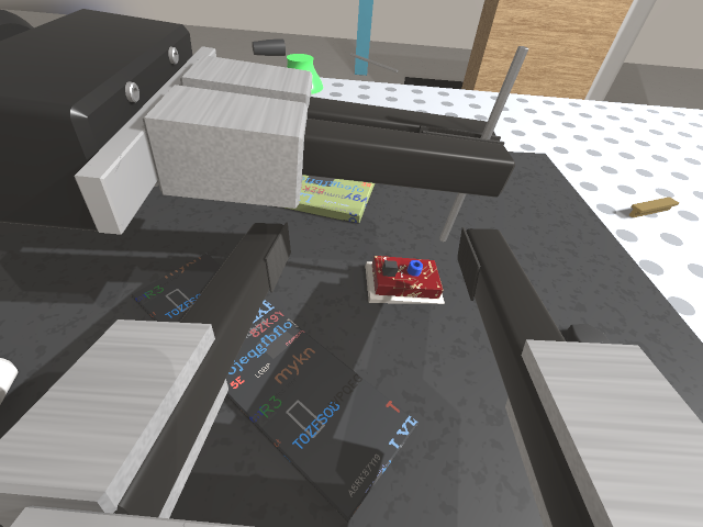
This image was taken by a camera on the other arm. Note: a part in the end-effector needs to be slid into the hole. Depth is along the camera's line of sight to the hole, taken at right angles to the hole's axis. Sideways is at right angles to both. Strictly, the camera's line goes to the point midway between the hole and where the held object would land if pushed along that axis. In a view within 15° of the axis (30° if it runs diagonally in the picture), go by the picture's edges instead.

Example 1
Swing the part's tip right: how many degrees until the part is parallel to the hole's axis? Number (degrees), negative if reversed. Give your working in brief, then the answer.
Tip at (442, 239)
50 mm back along its center line: (488, 130)
If it were straight, that would be at (488, 130)
The difference has a component of 0.2 px right
At about 2.98 px/mm, that's 0.2 / 2.98 = 0.1 mm
Its rear end leans asin(0.1 / 50) = 0° that way
Answer: 0
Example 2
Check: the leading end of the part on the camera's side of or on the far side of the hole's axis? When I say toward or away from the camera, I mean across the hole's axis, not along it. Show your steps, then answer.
Tip at (442, 239), hole at (416, 264)
Gap along the axis ≈ 15.5 mm
Pushed straight in, it lands at (432, 264)
Its miss has a component of 4.9 px away from the camera
Scale that way ≈ 1.39 px/mm
Offset = 4.9 / 1.39 = 3.5 mm
Answer: far side
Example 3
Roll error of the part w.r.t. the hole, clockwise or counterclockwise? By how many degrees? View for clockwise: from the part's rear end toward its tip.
Unclear from this view: probably between 23 degrees clockwise and 34 degrees counterclockwise. I'd look again from closer, or from another side.
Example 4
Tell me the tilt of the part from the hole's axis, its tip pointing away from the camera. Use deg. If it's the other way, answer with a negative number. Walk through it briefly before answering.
Tip at (442, 239)
50 mm back along its center line: (488, 130)
If it were straight, that would be at (488, 130)
The difference has a component of 0.2 px towards the camera
At about 1.06 px/mm, that's 0.2 / 1.06 = 0.2 mm
Its rear end leans asin(0.2 / 50) = 0° that way
Answer: 0
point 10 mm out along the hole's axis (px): (422, 248)
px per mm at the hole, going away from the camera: 1.4
